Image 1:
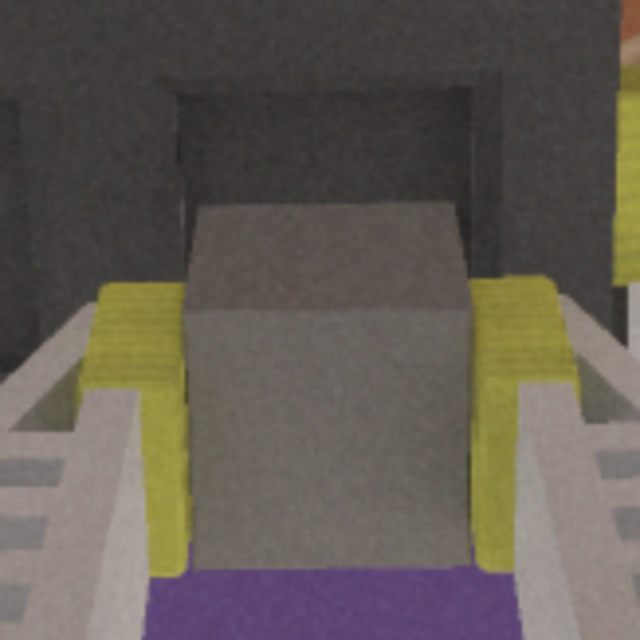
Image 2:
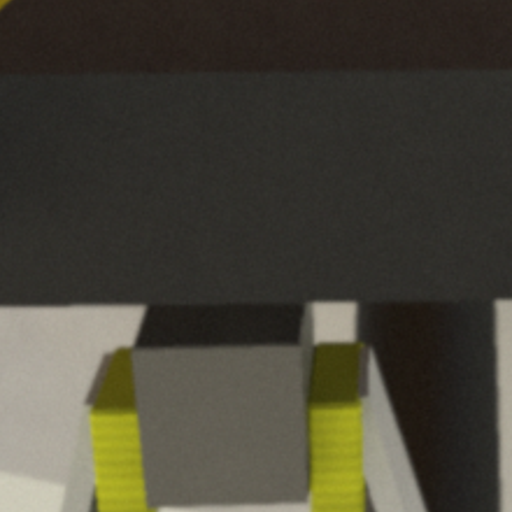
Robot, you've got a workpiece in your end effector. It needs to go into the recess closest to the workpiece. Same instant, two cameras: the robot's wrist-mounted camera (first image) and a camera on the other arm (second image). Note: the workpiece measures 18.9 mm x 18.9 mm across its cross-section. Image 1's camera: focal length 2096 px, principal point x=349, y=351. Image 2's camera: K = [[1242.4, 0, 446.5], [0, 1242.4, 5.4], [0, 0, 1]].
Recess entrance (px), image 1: x=329, y=240
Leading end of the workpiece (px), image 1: x=328, y=321
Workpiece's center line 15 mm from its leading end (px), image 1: x=329, y=400
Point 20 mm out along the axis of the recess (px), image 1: x=331, y=344
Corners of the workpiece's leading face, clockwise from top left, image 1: x=199, y=204, x=453, y=201, x=451, y=432, x=208, y=435
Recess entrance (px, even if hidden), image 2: x=222, y=203
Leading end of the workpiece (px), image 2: x=226, y=299
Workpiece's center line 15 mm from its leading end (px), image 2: x=233, y=405
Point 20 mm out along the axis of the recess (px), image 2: x=230, y=352
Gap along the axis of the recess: 12 mm
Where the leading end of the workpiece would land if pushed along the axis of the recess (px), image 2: x=221, y=210
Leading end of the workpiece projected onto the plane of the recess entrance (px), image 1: x=327, y=262
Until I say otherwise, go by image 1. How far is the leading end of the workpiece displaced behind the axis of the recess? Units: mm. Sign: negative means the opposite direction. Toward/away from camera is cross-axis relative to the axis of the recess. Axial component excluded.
2
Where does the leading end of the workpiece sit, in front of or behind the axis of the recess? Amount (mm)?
2 mm behind
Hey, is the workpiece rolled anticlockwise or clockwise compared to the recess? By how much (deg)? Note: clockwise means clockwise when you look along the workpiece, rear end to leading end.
1° clockwise
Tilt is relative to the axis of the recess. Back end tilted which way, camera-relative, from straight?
Toward the camera.
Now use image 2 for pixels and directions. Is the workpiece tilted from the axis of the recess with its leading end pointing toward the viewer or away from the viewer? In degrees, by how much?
3° toward
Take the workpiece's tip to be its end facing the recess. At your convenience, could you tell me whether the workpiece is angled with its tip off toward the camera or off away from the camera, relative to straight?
Toward
